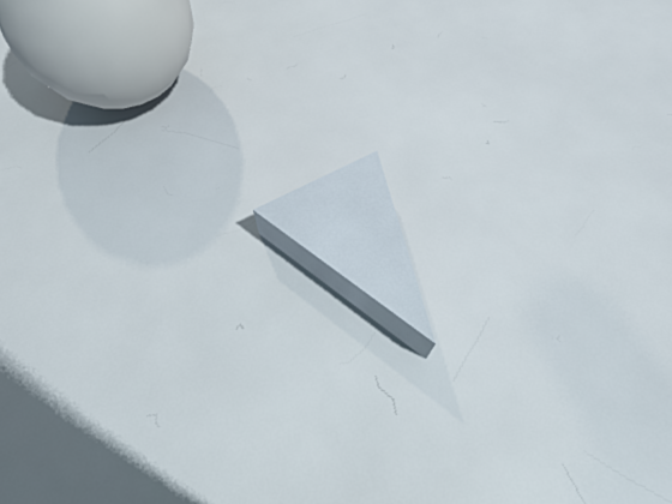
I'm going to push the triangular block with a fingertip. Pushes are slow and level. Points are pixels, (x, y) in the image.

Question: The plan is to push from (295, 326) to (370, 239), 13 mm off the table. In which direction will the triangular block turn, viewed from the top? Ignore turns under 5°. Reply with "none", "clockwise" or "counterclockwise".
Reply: counterclockwise
